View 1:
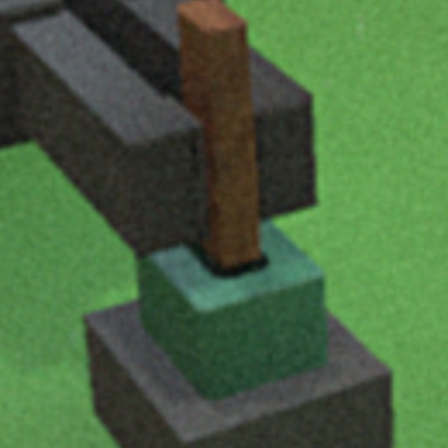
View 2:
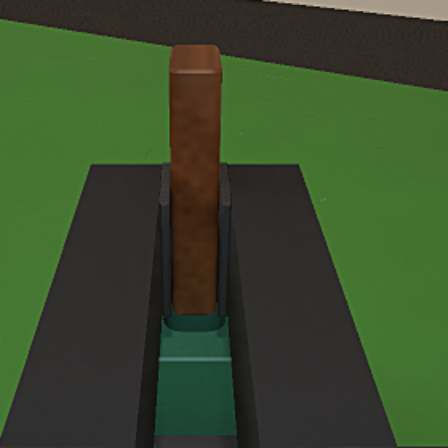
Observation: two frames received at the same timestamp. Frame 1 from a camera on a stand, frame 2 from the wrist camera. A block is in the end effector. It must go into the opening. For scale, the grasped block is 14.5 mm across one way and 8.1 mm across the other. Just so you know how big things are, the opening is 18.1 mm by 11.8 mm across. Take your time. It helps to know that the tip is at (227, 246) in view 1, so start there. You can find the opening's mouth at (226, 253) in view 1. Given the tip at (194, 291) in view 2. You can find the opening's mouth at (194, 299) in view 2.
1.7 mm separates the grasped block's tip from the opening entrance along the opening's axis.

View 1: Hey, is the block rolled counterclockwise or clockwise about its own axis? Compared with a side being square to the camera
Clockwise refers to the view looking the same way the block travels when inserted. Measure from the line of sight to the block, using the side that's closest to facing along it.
counterclockwise
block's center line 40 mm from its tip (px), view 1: (214, 50)
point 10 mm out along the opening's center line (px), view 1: (223, 206)
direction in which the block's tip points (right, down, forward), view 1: [0.04, 0.90, 0.44]
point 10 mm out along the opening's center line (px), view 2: (194, 258)
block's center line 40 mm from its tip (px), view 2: (195, 99)
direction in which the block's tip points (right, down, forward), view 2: [0.00, 0.87, 0.49]
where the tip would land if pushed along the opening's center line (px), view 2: (194, 298)
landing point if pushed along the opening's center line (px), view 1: (227, 254)
